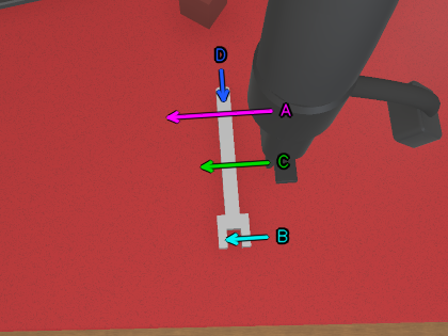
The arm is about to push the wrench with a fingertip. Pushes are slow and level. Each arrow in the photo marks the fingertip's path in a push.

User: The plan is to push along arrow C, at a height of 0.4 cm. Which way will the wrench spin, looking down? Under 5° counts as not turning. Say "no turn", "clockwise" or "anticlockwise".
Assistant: anticlockwise
